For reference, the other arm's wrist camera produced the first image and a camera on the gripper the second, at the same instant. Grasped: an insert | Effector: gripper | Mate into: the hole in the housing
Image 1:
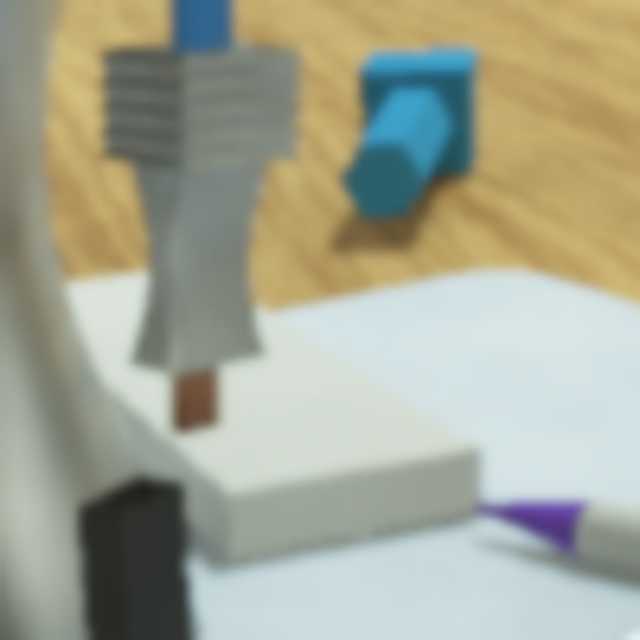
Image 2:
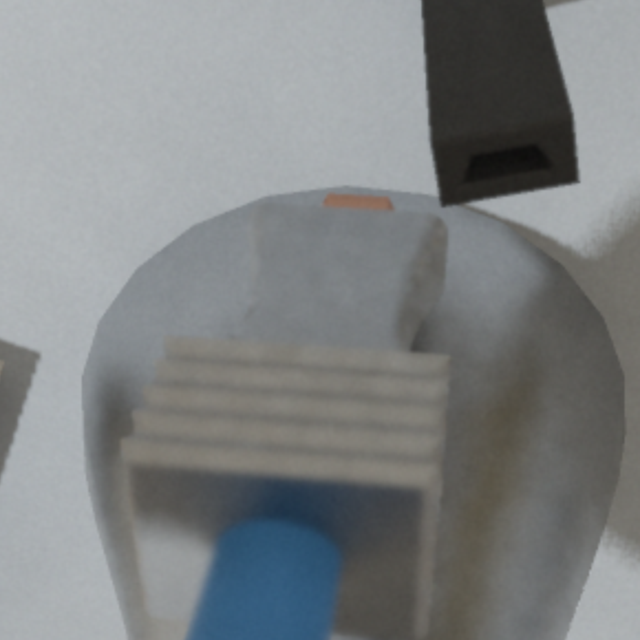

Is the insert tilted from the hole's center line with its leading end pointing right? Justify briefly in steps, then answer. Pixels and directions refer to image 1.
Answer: Leading end at (197, 429)
30 mm back along its center line: (200, 174)
If it were straight, that would be at (183, 177)
The difference has a component of 17.3 px right
At about 8.82 px/mm, that's 17.3 / 8.82 = 2.0 mm
Its tail end leans asin(2.0 / 30) = 4° that way, so its leading end points left
Answer: No
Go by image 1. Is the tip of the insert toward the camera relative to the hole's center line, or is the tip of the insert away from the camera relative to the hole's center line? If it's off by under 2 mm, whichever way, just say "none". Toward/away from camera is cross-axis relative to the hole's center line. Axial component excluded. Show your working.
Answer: Image 1: leading end at (197, 429), hole at (130, 493)
Image 2: leading end at (358, 205), hole at (505, 164)
Let g be the gap along the axis, d the offset away from image 1's camera, and s the offset to the right in image 1
s ≈ 8.2 mm
In image 1 it looks 7.0 mm out along the axis: 0.94 g + 0.35 d - 0.01 s = 7.0
In image 2 it looks -12.9 mm across the axis (right is positive): -0.82 d - 0.58 s = -12.9
Solving: g = 3.8 mm, d = 9.9 mm
Answer: Away
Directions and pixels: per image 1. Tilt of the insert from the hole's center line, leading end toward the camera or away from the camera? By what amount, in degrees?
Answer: Toward, 4 degrees
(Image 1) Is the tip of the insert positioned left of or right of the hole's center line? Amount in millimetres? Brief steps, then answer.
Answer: Leading end at (197, 429), hole at (130, 493)
Gap along the axis ≈ 3.8 mm
Pushed straight in, it lands at (198, 459)
Its miss has a component of 70.1 px right
Scale that way ≈ 8.55 px/mm
Offset = 70.1 / 8.55 = 8.2 mm
Answer: Right, 8.2 mm
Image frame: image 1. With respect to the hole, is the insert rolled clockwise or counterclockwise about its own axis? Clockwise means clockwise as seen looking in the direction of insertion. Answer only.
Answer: Clockwise
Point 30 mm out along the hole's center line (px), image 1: (113, 236)
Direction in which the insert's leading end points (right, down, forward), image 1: [-0.01, 0.95, 0.32]
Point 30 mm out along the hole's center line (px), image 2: (537, 359)
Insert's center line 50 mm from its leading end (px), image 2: (260, 628)
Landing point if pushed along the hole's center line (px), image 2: (359, 185)
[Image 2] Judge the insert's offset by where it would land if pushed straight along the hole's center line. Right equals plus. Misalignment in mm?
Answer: -12.9 mm
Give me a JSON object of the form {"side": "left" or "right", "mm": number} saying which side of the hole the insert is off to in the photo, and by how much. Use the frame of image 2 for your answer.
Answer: {"side": "left", "mm": 12.9}
